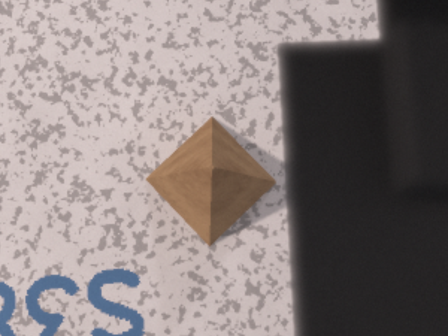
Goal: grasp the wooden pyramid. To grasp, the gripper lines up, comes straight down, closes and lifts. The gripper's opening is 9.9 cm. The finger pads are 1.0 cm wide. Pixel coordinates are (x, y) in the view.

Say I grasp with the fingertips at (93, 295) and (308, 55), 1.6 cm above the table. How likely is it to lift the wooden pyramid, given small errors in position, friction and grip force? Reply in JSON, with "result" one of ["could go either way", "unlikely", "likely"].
{"result": "could go either way"}
